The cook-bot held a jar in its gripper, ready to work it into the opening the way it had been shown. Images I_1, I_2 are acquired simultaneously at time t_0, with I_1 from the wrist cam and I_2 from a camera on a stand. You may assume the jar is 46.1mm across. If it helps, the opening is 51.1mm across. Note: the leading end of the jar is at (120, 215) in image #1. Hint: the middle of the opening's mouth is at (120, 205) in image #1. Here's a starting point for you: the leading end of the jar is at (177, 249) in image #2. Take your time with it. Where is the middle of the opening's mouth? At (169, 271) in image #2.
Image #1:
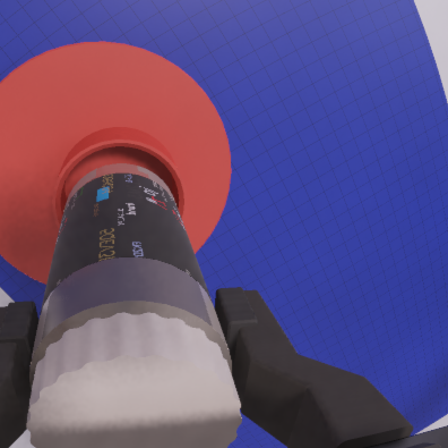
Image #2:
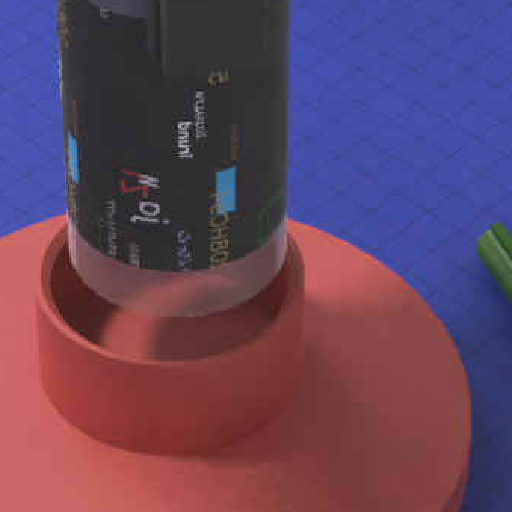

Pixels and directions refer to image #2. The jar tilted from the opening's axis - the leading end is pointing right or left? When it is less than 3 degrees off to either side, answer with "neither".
neither
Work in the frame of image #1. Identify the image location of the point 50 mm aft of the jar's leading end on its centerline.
(124, 279)
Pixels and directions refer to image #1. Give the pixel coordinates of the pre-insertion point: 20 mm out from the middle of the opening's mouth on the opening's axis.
(121, 225)
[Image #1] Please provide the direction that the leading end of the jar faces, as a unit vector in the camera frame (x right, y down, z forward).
[-0.09, -0.56, 0.82]
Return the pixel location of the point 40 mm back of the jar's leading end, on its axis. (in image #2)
(175, 102)
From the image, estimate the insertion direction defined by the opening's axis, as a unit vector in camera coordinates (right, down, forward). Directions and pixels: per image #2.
[0.02, 0.78, 0.62]
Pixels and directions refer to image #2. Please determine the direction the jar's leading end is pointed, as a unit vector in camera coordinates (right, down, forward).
[0.03, 0.78, 0.62]
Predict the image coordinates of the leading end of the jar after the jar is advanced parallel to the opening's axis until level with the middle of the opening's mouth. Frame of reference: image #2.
(178, 270)
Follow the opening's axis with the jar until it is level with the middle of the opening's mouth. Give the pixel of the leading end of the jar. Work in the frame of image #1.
(120, 210)
